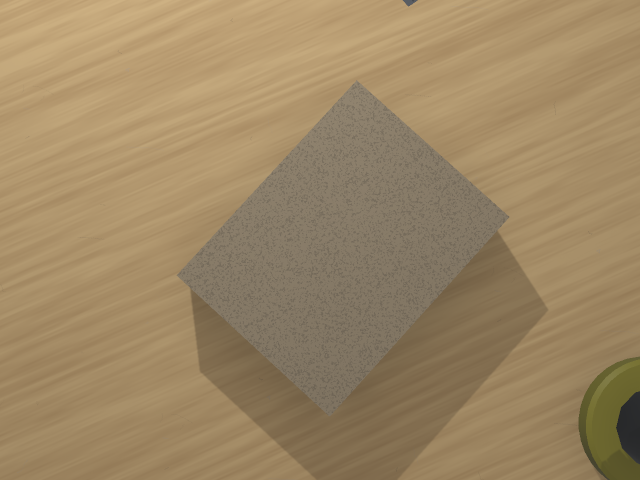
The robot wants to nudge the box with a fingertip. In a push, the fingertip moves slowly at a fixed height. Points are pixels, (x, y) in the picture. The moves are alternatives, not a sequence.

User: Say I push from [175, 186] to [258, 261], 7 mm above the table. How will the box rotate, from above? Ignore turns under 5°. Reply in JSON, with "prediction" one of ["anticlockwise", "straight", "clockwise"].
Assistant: {"prediction": "anticlockwise"}

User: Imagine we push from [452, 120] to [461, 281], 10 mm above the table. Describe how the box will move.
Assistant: It slides, and turns clockwise by about 35° (seen from above).

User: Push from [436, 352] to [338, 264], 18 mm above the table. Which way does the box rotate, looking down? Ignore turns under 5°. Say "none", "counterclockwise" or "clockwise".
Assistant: clockwise

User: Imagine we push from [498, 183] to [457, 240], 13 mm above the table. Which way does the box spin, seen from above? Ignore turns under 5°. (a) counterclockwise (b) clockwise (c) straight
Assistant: b

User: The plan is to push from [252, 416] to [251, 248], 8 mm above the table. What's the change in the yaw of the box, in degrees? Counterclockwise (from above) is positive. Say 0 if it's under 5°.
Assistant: -29

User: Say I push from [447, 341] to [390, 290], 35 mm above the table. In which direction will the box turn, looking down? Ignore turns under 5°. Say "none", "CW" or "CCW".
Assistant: none
